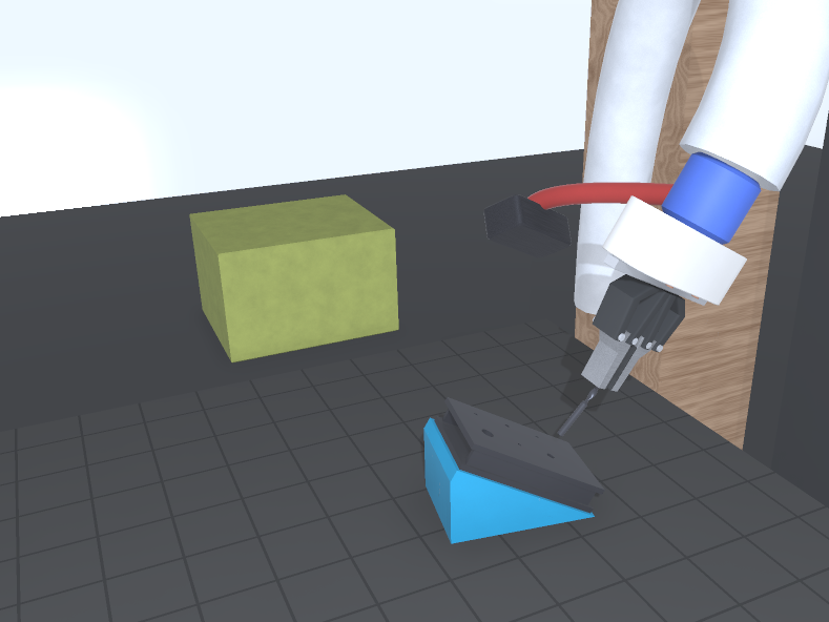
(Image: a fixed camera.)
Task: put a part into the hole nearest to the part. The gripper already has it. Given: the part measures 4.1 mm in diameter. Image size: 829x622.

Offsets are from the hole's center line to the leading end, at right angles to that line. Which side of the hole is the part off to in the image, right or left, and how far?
Left, 2.0 mm
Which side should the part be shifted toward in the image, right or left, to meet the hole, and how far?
Right, 2.0 mm
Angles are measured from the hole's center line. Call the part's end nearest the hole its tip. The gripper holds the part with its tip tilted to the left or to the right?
The tip is tilted to the left.
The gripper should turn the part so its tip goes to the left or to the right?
So the tip goes to the right.
